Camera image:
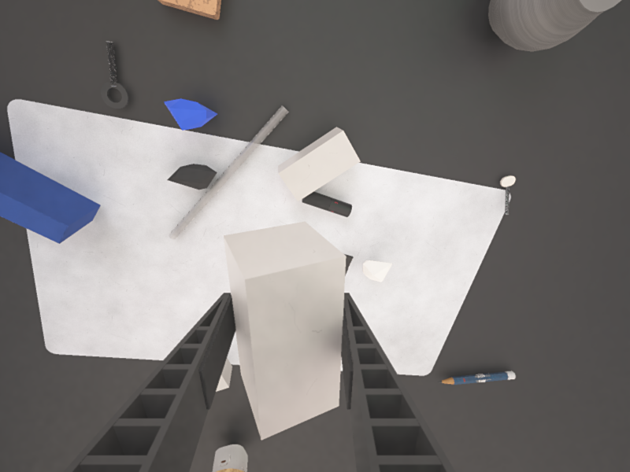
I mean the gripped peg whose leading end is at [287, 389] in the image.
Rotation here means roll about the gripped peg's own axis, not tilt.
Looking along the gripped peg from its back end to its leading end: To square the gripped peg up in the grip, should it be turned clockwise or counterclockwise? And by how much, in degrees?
clockwise, 25.0 degrees
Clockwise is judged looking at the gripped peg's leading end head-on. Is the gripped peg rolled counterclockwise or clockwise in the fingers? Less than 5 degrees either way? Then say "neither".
clockwise
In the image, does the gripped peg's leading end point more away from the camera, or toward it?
away
